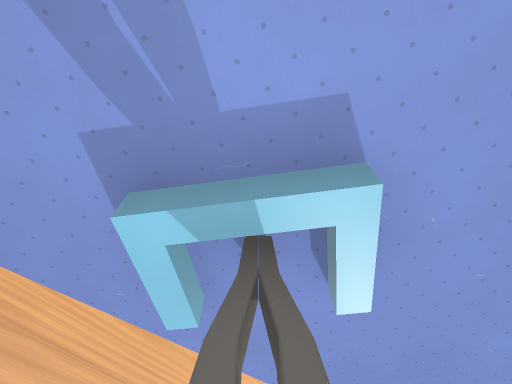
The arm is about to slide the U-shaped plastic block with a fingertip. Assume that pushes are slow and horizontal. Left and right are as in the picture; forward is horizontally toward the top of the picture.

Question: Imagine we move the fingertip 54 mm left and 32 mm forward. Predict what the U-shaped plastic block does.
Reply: It slides, and turns clockwise by about 15° (seen from above).

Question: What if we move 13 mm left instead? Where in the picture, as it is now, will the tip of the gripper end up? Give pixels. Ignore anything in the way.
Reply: [231, 250]

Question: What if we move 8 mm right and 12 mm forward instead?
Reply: [275, 231]

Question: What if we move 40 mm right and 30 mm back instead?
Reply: [334, 292]
